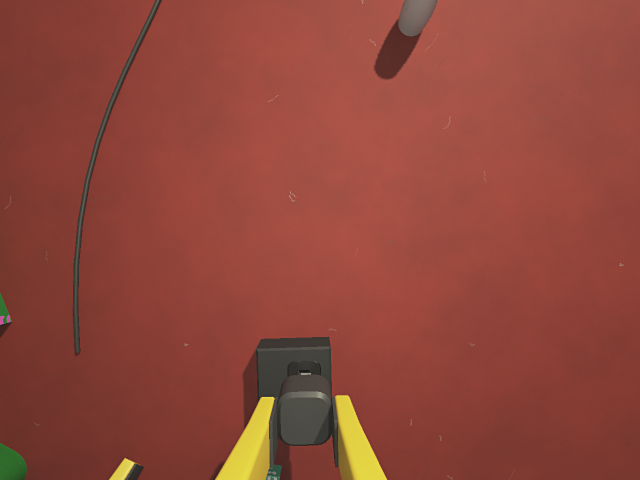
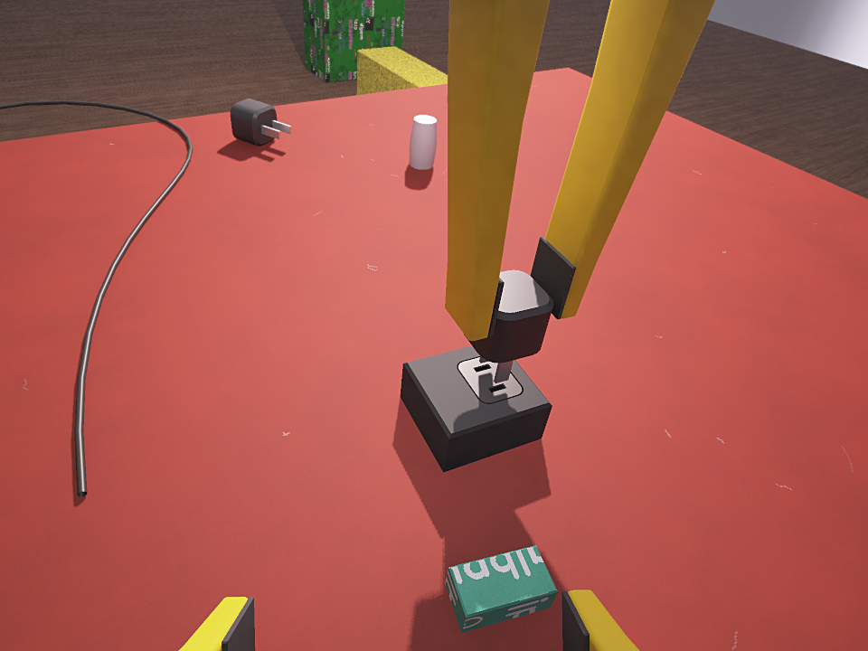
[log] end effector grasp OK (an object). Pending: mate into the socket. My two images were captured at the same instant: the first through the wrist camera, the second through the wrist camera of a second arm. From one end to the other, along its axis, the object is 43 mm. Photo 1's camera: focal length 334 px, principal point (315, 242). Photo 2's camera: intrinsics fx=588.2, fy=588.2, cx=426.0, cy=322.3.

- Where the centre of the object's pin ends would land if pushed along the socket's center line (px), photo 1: (306, 381)
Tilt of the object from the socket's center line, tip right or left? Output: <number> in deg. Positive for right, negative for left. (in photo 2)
0
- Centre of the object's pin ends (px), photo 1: (306, 383)
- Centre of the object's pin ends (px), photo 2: (493, 371)
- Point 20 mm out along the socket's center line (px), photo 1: (303, 396)
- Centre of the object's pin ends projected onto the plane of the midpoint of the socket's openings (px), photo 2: (492, 376)
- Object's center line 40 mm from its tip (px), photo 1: (304, 417)
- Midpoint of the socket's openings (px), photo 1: (304, 381)
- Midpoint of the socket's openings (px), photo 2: (489, 377)
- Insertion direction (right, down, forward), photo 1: [0.00, -0.01, 1.00]
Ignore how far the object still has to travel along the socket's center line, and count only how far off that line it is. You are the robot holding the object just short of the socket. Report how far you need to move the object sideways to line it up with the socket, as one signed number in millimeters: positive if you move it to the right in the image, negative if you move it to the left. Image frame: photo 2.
-1 mm
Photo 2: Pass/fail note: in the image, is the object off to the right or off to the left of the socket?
Off to the right
